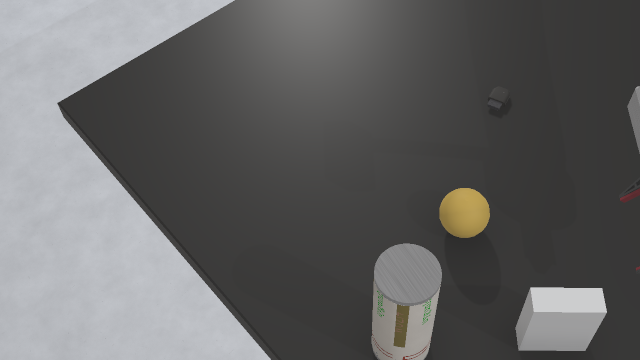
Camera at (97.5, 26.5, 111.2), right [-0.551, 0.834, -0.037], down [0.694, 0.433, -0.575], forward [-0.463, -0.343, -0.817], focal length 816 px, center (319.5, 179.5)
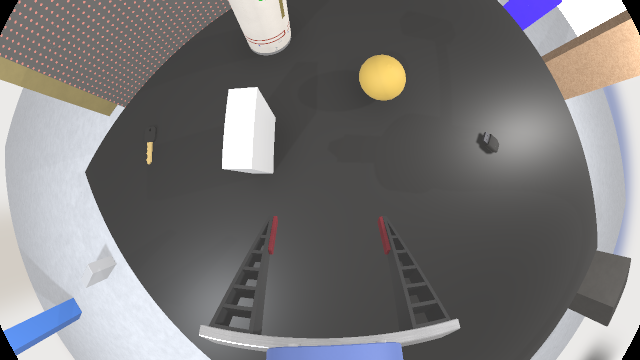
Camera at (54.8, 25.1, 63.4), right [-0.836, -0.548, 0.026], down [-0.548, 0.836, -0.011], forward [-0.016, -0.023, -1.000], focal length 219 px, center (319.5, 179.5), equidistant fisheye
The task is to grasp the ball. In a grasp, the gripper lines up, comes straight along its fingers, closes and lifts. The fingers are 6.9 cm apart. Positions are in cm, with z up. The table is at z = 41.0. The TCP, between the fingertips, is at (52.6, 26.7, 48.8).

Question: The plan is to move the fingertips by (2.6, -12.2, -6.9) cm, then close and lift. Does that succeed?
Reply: No.
